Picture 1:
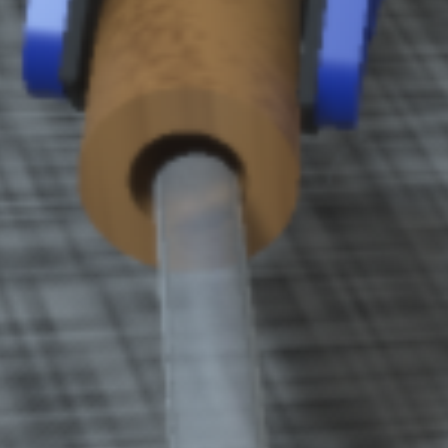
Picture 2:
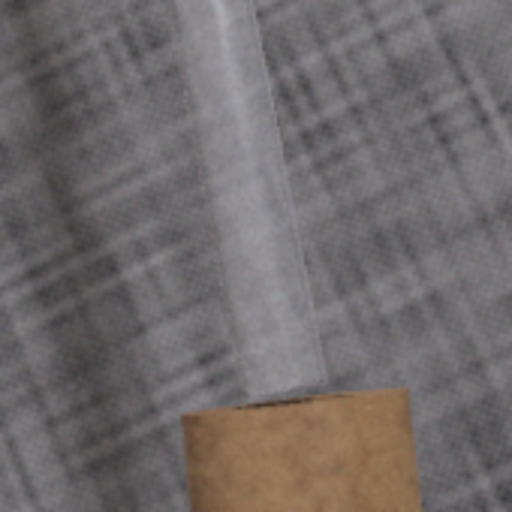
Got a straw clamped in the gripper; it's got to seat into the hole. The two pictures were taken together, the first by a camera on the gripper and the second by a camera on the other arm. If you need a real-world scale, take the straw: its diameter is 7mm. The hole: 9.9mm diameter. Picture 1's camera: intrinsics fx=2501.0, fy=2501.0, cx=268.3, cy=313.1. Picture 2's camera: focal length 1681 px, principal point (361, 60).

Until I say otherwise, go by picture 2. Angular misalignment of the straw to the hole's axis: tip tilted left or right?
right

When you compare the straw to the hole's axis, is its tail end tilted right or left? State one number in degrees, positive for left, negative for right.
+5

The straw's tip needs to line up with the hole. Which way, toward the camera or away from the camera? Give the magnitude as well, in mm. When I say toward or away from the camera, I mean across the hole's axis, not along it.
toward, 0.1 mm

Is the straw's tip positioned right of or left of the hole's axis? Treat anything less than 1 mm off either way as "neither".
neither

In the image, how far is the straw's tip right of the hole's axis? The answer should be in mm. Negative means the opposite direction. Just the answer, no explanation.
-0.7

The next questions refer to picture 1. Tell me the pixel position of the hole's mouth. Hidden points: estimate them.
(188, 182)

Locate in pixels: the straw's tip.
(196, 190)

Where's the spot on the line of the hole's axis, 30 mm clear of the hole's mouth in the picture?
(170, 413)

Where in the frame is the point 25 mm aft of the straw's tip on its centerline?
(212, 380)

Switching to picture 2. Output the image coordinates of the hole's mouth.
(295, 401)

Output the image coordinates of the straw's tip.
(284, 388)

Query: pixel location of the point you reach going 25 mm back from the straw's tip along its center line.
(226, 83)

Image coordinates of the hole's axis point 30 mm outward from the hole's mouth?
(256, 32)

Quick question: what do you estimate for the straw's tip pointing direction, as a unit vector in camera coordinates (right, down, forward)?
[0.20, 0.97, -0.15]

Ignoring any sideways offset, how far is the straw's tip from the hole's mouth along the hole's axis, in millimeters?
1.1 mm

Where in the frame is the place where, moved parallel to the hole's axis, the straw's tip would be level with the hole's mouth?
(286, 402)

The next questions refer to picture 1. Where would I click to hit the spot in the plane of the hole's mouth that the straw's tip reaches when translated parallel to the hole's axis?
(196, 183)
